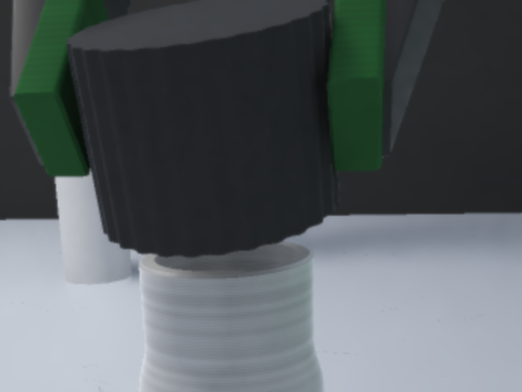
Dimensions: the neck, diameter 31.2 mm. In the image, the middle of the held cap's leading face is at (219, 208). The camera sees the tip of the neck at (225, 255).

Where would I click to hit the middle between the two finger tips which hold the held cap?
(197, 134)
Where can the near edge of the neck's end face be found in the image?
(226, 273)
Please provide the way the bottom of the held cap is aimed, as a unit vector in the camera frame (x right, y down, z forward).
[0.15, 0.86, 0.49]
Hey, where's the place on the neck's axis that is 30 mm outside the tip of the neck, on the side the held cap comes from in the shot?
(217, 79)
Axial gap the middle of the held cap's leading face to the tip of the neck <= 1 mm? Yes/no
no
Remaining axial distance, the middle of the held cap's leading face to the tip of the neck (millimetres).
12 mm
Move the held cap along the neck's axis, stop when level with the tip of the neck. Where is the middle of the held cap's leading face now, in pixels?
(223, 285)
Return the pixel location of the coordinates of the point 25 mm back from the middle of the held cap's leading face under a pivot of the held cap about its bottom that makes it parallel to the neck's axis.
(211, 30)
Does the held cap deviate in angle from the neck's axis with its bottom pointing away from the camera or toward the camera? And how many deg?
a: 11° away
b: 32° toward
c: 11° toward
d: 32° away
a
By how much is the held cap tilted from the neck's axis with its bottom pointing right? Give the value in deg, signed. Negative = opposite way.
4
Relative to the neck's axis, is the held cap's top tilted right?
no
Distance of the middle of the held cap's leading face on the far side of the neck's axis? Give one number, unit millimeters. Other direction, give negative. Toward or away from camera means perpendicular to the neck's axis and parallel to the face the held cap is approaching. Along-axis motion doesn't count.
-23
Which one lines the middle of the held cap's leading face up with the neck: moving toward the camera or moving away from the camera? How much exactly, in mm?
away, 23 mm
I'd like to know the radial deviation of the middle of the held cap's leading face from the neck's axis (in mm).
23 mm
